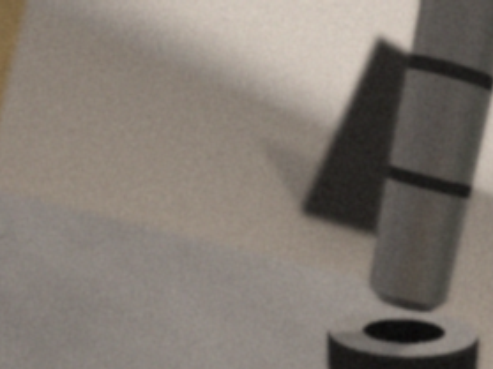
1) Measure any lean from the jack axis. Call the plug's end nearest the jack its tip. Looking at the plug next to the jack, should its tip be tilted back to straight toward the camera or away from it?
Its tip should be tilted back away from the camera.
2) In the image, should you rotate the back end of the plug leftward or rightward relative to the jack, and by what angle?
Leftward, 10°
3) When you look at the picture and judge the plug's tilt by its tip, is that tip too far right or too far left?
The tip is too far left.
